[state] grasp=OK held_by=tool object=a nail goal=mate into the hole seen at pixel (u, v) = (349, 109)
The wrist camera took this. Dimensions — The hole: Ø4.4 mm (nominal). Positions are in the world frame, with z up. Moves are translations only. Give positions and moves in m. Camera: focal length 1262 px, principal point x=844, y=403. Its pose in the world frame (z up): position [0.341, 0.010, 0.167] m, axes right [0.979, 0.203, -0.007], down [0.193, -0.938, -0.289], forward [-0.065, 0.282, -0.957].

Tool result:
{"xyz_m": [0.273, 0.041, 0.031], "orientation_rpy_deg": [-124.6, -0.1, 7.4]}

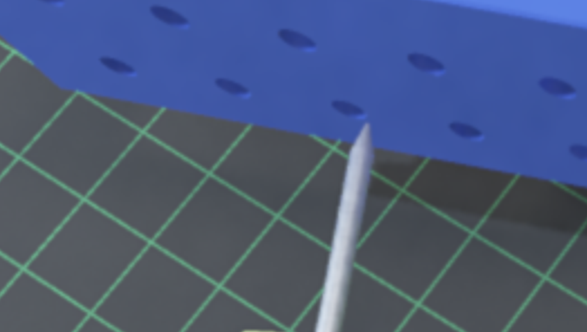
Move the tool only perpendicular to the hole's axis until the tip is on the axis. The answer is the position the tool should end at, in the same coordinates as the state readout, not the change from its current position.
[0.264, 0.041, 0.020]
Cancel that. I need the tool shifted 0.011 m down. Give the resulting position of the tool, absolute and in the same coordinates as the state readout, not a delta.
[0.273, 0.041, 0.020]
